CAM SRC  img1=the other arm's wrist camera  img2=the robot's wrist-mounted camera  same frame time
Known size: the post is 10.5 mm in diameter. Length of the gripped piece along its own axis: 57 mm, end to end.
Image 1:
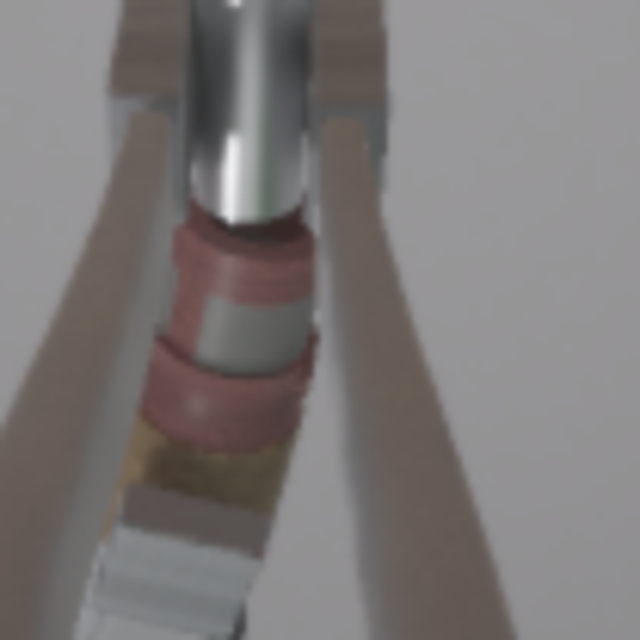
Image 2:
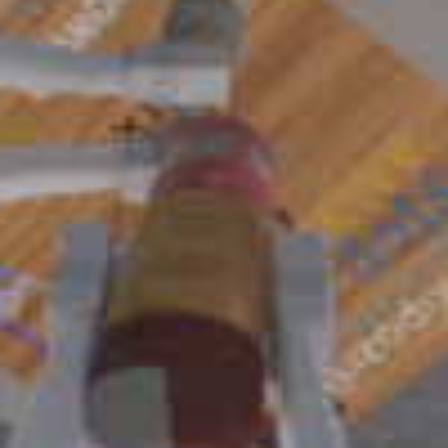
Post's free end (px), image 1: [247, 188]
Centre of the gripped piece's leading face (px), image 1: [257, 213]
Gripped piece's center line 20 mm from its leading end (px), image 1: [223, 364]
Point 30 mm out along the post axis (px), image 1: [240, 411]
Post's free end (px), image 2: [188, 148]
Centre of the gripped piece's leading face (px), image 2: [221, 160]
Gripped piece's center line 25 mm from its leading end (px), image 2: [202, 253]
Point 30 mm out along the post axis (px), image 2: [178, 227]
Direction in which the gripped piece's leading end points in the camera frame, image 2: [0.11, -0.44, 0.89]
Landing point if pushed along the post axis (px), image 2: [221, 145]
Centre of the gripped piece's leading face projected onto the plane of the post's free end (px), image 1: [259, 157]

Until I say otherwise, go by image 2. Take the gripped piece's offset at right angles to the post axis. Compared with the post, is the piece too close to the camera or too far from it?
Too close

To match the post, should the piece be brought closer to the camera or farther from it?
Farther

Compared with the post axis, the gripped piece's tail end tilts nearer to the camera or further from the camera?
Further

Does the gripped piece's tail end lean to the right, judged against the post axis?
No

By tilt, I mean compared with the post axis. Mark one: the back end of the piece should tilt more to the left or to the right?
right

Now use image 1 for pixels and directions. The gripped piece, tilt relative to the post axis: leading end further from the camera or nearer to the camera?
Further
